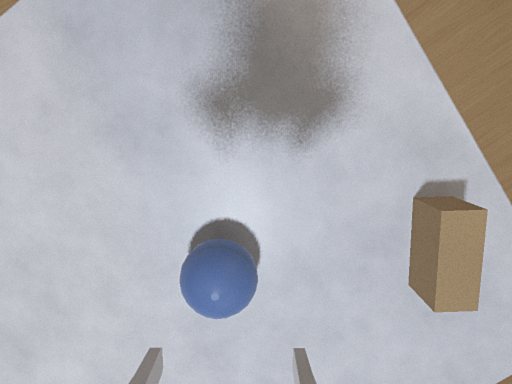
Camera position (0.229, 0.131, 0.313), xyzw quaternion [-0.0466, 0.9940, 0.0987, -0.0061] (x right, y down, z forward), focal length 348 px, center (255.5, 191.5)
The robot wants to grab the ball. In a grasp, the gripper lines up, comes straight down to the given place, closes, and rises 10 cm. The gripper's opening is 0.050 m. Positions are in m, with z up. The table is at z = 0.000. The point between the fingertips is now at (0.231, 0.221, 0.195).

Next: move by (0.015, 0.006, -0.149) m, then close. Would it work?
No.
